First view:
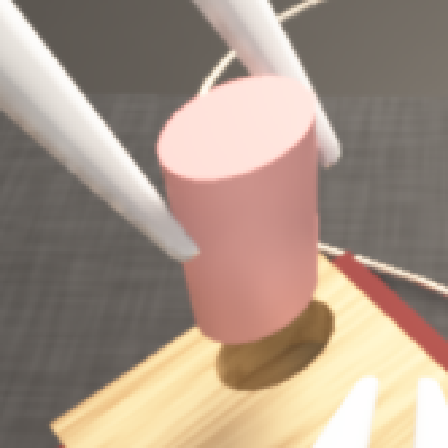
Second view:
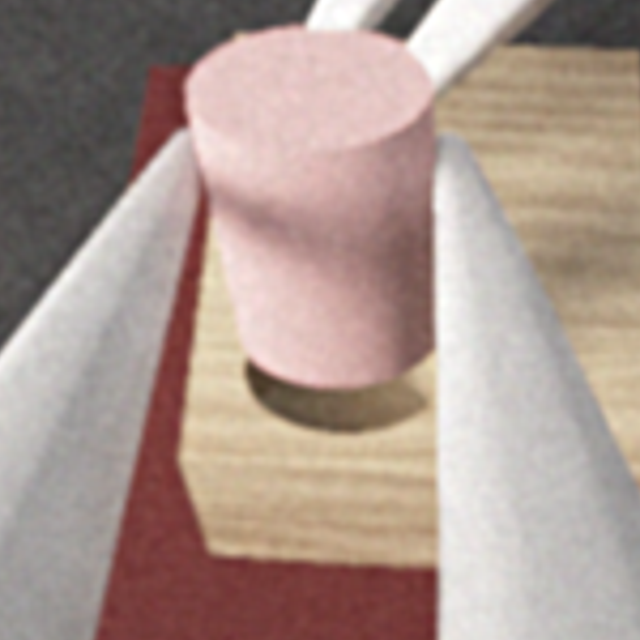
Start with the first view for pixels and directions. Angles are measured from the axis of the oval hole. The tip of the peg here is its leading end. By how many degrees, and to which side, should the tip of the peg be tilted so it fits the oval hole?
5° to the right
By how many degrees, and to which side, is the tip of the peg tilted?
5° to the left
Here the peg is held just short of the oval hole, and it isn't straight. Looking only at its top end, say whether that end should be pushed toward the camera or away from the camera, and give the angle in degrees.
Away from the camera, 5°
